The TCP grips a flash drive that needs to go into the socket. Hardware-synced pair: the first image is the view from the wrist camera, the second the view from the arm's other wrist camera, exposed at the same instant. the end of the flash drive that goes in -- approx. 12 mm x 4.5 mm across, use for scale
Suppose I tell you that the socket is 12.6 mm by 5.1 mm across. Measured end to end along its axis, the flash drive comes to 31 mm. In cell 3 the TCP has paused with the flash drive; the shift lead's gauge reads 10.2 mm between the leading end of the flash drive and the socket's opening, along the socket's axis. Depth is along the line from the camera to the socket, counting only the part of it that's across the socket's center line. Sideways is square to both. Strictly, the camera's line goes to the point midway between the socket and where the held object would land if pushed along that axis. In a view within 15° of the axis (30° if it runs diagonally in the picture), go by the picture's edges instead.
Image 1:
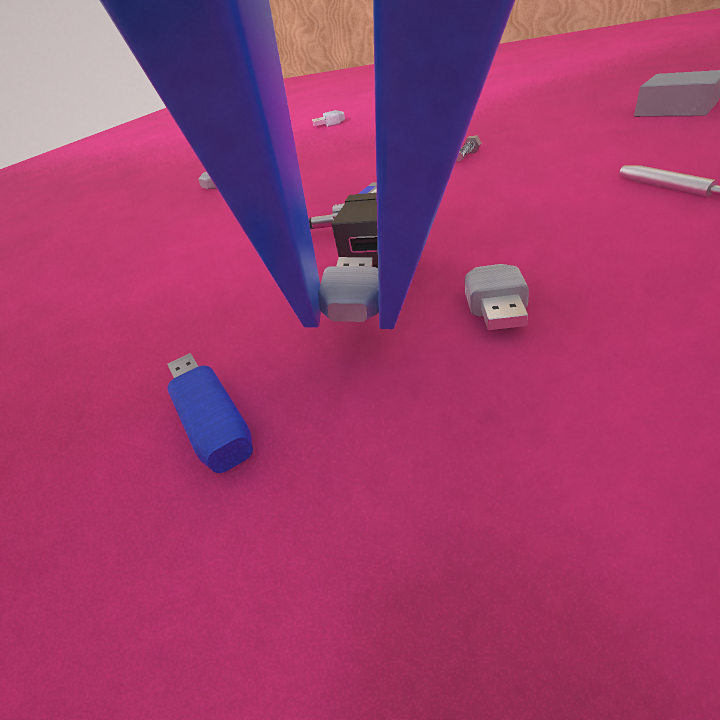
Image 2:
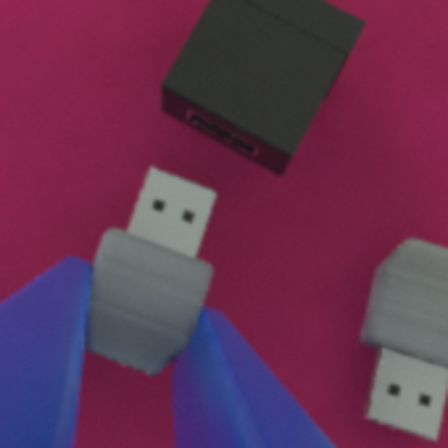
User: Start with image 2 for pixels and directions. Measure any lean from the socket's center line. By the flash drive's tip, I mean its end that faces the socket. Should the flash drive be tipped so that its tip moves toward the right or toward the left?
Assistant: Its tip should move toward the right.
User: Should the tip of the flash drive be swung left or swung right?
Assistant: It should be swung right.
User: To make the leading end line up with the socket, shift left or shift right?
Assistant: right
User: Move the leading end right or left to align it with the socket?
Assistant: right
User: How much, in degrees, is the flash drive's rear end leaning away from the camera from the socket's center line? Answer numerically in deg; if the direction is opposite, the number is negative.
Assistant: -1
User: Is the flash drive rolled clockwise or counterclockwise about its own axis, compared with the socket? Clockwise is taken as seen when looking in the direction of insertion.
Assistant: clockwise
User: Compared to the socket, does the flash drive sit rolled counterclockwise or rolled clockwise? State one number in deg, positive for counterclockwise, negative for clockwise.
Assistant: -8
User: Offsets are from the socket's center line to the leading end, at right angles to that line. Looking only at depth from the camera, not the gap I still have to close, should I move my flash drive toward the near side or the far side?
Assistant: Toward the near side.
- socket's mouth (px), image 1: (367, 244)
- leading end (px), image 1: (355, 262)
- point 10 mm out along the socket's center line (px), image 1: (360, 257)
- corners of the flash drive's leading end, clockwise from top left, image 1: (338, 256), (372, 257), (372, 268), (338, 268)
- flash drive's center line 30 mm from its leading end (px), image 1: (347, 310)
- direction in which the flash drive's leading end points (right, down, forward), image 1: [0.07, -0.64, 0.76]
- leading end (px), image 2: (182, 180)
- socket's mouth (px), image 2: (222, 133)
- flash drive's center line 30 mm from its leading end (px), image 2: (123, 355)
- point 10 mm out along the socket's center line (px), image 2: (194, 183)
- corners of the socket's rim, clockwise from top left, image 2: (190, 111), (256, 147), (253, 154), (189, 119)
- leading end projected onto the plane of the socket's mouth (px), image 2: (210, 129)
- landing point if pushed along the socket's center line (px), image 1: (362, 249)
